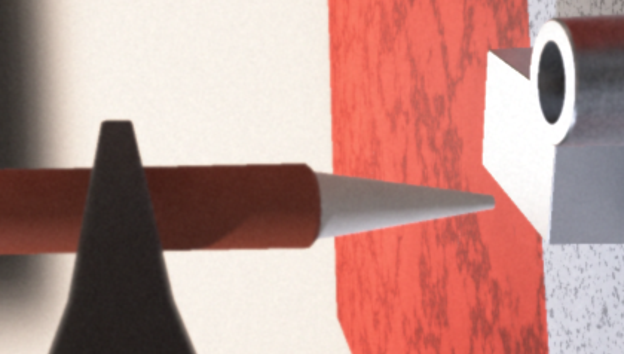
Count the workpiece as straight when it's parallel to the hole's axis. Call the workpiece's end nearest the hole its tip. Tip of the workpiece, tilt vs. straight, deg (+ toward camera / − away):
-9°

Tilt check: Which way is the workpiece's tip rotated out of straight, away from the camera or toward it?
The tip is rotated 9° away from the camera.

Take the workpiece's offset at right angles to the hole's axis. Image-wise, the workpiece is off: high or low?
Low

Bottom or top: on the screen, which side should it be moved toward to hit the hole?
top

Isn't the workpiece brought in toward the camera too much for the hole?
No

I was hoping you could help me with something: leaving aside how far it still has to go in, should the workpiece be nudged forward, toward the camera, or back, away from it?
forward
